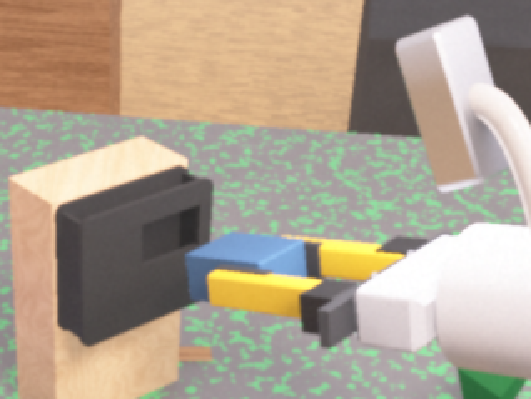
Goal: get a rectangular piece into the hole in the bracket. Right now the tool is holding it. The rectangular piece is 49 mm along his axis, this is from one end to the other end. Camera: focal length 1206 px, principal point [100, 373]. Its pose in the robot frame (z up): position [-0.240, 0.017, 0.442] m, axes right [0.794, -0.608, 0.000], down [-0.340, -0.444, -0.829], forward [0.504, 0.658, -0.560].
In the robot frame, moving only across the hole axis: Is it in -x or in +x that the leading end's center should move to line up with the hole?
+x
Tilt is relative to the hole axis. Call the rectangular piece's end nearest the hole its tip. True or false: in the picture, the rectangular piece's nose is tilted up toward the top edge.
False
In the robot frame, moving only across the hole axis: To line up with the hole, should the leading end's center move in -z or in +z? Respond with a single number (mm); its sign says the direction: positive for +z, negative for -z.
+3
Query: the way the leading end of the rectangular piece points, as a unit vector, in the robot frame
[-0.19, 0.95, -0.24]
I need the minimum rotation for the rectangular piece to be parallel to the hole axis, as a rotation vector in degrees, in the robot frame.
[14, 0, -11]
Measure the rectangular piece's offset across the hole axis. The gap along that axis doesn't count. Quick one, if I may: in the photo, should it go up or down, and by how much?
Up, 4 mm
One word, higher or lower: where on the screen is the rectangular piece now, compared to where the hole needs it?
lower
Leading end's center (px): [209, 265]
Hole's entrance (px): [171, 235]
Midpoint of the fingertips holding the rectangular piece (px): [246, 269]
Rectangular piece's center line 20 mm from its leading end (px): [239, 268]
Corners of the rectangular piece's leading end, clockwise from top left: [185, 256], [228, 234], [233, 273], [190, 296]
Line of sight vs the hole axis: 48.1 deg
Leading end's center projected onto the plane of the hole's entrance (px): [168, 241]
